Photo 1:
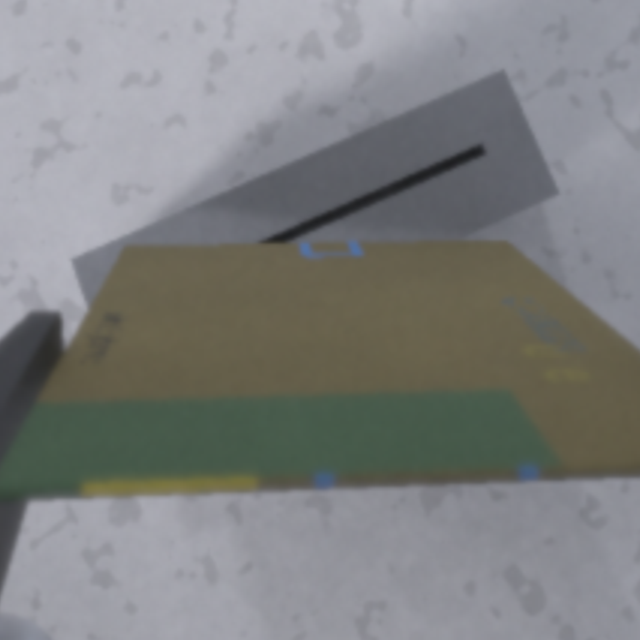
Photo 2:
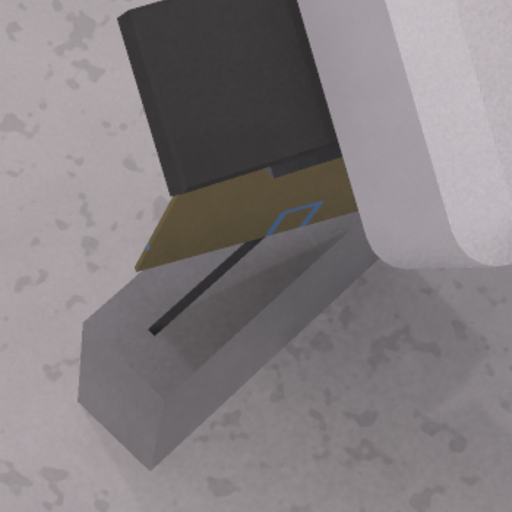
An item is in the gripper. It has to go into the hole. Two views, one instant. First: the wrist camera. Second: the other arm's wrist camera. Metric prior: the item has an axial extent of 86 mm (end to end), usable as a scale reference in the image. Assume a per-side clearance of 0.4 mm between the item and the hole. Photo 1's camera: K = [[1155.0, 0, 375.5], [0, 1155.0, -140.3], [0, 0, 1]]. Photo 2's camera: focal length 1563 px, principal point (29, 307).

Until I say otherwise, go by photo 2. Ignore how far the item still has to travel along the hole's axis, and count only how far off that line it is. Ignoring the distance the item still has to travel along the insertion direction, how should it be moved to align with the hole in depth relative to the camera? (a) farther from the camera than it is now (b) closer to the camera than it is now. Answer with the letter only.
a

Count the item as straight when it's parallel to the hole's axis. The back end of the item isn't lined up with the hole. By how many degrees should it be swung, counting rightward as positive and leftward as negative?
-9.7°

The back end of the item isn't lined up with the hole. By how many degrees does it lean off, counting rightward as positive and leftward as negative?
+9.7°

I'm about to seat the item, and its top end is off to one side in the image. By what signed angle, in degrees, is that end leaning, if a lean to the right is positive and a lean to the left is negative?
9.7°

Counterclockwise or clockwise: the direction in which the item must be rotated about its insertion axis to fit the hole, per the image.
counterclockwise

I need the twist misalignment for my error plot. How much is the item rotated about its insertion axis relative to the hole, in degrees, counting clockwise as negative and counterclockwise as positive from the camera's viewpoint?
-23.2°

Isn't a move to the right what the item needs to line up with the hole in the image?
No
